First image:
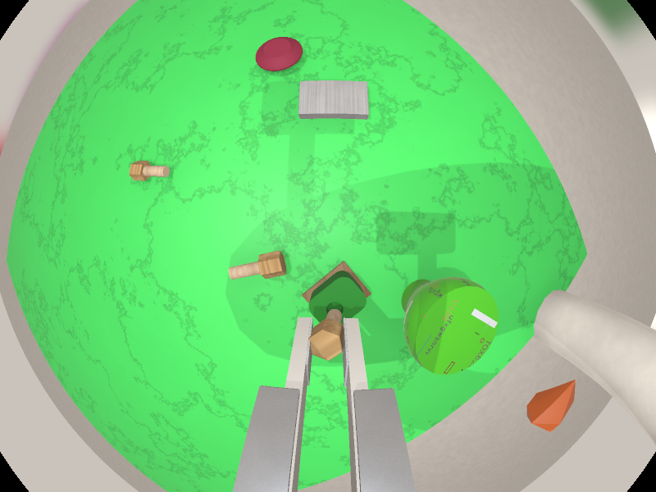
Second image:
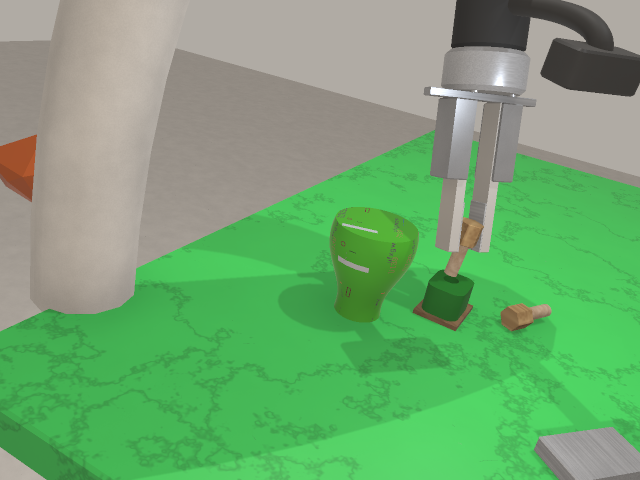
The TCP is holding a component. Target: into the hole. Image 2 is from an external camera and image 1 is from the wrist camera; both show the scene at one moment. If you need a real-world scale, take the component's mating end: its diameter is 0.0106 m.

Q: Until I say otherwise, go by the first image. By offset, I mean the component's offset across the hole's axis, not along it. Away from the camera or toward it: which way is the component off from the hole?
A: away
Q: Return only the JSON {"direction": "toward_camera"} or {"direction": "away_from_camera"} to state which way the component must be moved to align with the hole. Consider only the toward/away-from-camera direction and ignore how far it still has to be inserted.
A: {"direction": "toward_camera"}
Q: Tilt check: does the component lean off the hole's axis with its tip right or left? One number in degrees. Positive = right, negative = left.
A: 7
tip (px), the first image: (334, 315)
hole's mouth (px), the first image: (334, 309)
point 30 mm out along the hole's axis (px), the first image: (335, 326)
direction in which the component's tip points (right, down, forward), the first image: [0.14, -0.09, 0.99]
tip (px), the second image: (450, 273)
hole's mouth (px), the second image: (451, 279)
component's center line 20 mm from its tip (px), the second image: (459, 252)
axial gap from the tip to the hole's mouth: 3.7 mm
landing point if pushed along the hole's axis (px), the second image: (449, 277)
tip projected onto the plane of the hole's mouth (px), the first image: (334, 313)
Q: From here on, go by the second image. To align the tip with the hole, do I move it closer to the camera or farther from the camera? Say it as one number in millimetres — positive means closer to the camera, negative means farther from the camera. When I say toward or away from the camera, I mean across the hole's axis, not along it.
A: 2.7
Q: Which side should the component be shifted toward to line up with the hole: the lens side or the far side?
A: the lens side
